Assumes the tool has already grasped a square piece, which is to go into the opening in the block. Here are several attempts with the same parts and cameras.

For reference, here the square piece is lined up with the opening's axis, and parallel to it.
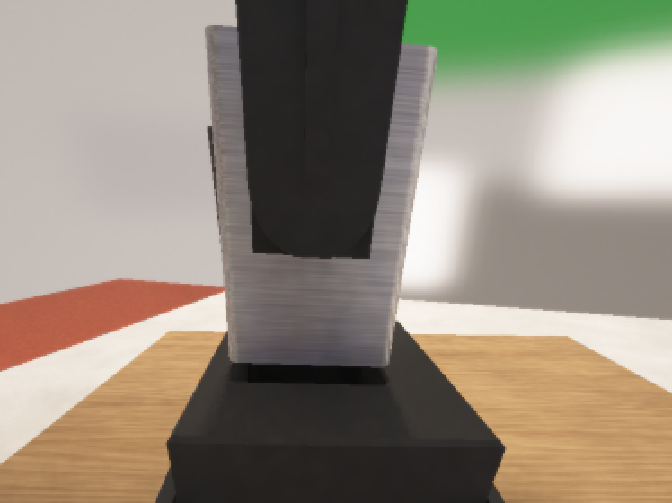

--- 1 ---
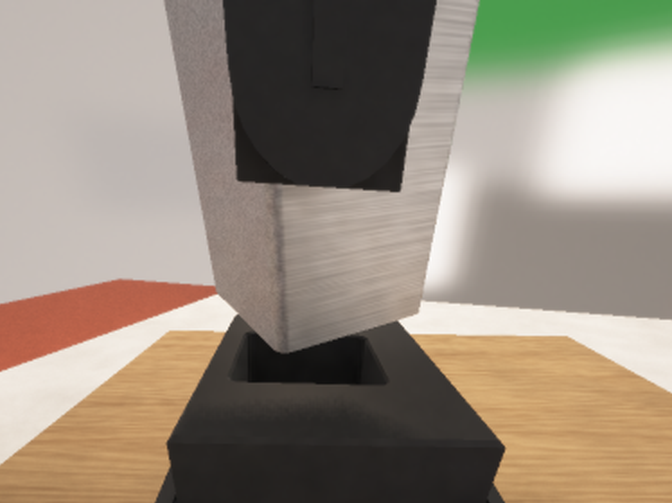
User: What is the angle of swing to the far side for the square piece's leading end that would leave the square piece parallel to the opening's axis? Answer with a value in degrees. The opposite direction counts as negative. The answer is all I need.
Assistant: -11
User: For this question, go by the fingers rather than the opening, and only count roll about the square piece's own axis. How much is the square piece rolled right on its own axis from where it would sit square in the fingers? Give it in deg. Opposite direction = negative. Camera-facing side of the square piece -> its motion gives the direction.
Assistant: 27
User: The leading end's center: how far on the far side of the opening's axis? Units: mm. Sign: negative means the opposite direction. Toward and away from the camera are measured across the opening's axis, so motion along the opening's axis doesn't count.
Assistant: -4.3
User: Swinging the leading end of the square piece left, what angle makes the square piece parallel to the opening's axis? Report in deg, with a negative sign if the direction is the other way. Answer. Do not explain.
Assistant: 3
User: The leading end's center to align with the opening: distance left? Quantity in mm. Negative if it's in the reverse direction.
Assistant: 0.7
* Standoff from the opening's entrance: 12.9 mm

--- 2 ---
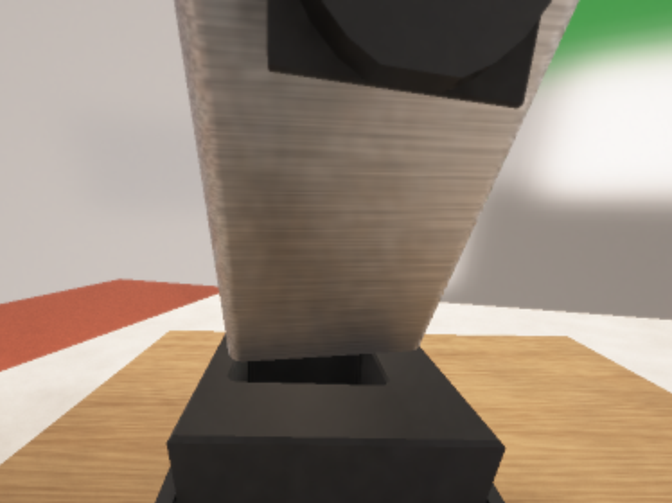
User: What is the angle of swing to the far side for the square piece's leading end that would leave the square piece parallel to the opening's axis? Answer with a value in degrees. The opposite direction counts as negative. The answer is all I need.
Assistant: -27
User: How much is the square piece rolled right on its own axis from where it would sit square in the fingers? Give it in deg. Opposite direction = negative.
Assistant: -1
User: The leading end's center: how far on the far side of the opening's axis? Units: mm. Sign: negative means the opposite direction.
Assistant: -13.3
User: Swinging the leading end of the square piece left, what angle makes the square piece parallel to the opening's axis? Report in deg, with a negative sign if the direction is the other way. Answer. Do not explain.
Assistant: -3
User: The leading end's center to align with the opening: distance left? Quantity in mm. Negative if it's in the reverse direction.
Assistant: 0.8
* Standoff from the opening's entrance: 16.7 mm

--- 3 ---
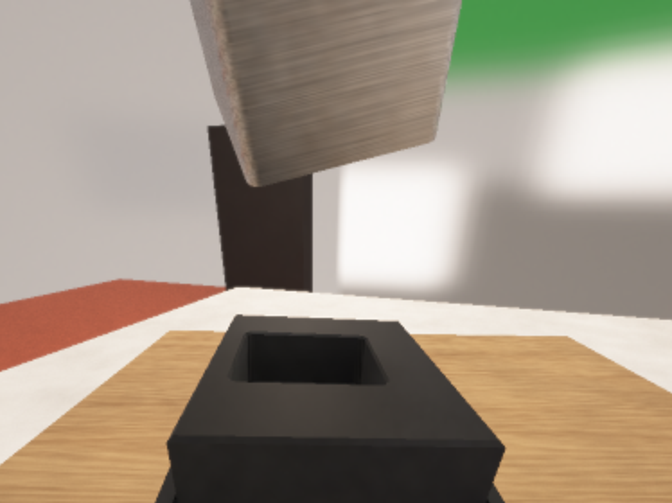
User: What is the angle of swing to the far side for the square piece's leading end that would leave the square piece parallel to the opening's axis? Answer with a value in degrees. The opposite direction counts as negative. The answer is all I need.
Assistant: -34
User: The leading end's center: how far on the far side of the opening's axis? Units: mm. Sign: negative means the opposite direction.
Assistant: 0.1
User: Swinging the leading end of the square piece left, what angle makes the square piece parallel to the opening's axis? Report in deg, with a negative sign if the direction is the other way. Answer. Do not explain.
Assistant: 7
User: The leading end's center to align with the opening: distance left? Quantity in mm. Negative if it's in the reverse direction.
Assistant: 0.0
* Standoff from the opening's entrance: 42.7 mm

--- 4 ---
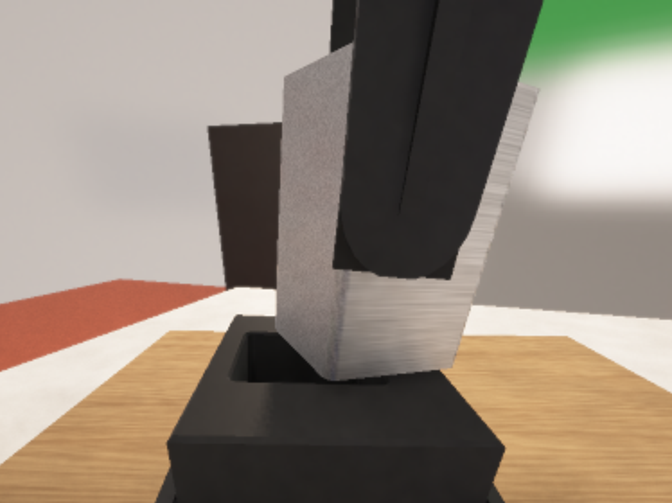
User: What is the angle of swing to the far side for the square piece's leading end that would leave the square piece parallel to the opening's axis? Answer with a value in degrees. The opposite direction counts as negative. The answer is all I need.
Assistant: -1
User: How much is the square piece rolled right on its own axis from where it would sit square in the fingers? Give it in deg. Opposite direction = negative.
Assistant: 21
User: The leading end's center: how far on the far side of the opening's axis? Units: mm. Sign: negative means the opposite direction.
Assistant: 1.0
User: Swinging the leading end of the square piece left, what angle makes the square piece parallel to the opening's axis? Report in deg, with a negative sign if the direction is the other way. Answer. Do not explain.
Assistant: -3
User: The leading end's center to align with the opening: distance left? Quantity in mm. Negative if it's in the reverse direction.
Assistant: 11.4
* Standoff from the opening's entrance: 2.6 mm

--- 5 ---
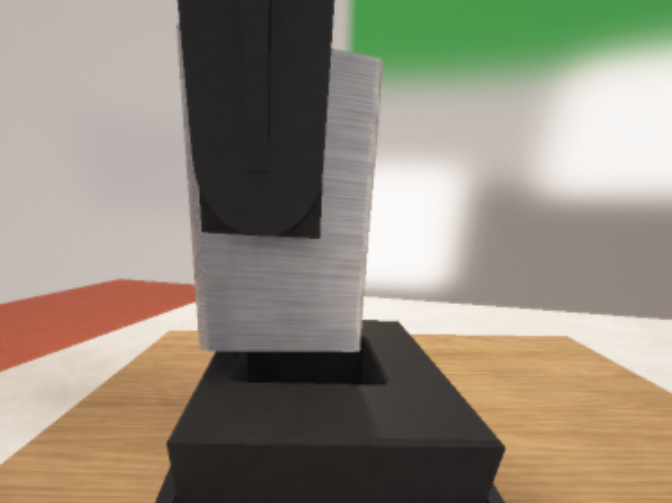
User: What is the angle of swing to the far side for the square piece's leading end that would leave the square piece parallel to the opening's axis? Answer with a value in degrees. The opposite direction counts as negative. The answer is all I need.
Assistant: 10
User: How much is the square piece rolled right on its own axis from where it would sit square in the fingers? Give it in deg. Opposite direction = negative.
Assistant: 12
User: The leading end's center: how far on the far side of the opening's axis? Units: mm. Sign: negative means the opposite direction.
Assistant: 0.6
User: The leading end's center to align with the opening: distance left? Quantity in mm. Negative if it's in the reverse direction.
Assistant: -7.5
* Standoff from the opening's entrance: 3.1 mm

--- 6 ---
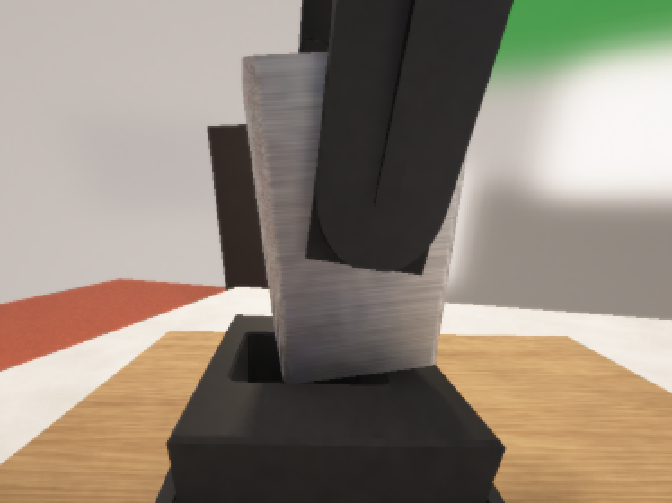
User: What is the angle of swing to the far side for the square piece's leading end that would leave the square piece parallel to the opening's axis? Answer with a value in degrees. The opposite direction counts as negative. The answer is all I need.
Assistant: -7
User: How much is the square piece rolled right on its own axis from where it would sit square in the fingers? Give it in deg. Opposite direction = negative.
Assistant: 0
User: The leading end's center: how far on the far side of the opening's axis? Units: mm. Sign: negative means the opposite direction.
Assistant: 0.5
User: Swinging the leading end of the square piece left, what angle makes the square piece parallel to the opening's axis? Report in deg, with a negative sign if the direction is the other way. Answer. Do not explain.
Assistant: 6
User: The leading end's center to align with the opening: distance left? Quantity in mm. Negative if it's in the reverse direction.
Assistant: 8.4
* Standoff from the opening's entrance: 3.3 mm

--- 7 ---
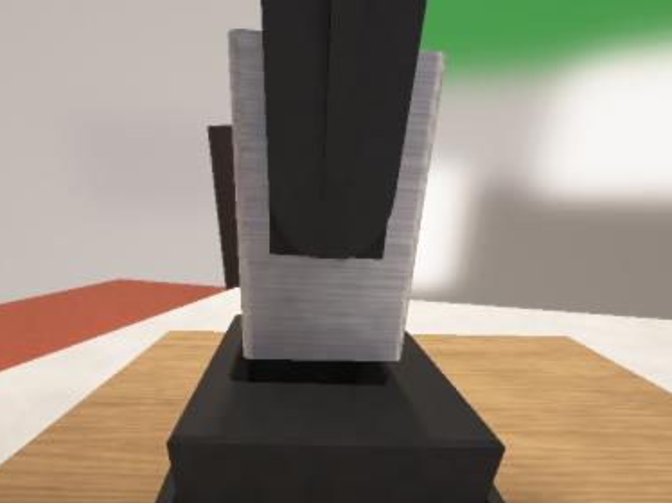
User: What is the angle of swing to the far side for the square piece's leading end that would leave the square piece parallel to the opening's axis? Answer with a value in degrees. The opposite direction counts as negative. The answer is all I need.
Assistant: 4
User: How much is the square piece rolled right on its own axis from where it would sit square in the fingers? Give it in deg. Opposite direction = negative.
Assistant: 0
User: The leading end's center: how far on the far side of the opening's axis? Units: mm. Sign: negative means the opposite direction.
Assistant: 0.8
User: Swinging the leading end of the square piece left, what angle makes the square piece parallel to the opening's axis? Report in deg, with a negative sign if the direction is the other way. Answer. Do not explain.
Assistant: 0
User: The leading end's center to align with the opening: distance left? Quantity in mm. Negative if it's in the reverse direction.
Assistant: 1.9
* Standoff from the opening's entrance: 3.4 mm
